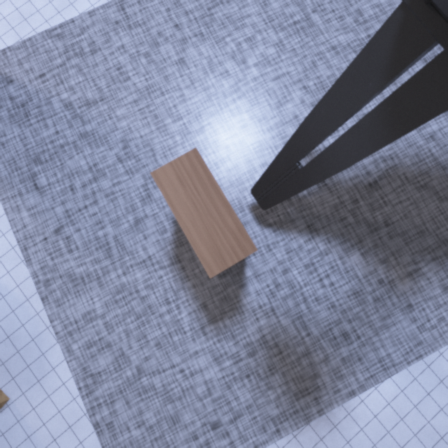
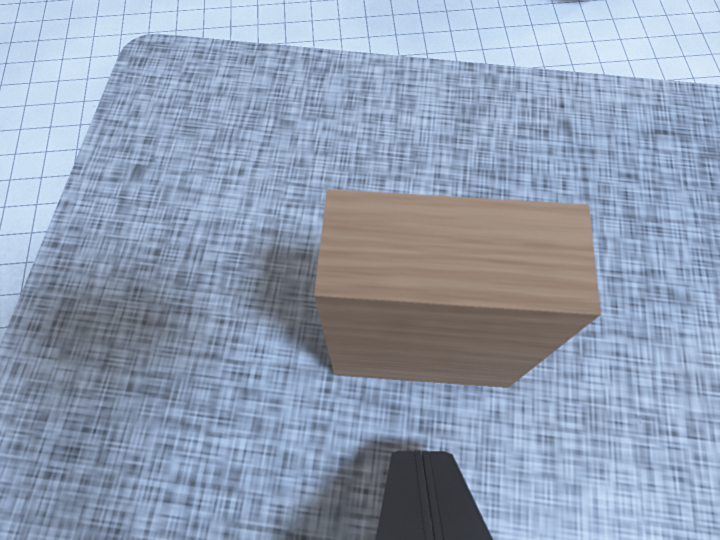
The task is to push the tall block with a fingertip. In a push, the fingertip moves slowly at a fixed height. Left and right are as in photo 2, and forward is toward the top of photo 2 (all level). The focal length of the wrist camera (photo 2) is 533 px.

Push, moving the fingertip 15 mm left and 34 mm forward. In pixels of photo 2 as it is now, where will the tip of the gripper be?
[368, 343]

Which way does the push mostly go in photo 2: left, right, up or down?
up

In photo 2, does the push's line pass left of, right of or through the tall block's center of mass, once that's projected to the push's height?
Left of it

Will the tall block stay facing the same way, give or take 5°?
No
